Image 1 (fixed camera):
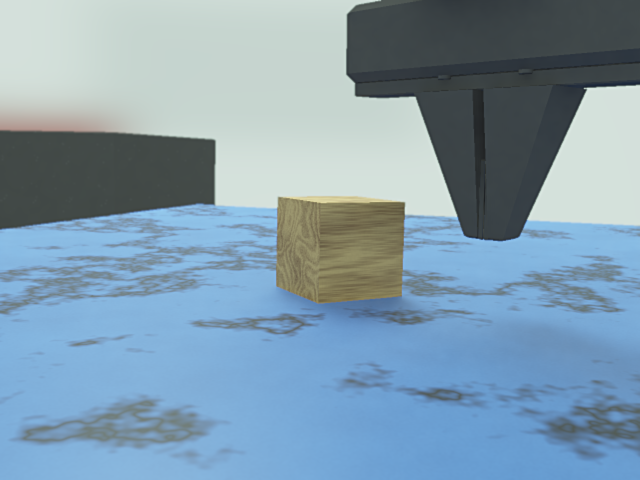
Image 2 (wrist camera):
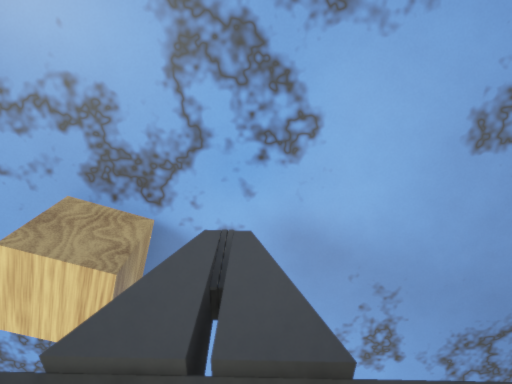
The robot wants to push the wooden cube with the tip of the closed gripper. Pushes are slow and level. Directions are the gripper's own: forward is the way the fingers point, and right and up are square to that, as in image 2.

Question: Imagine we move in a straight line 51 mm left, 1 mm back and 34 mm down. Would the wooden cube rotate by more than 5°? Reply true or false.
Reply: true
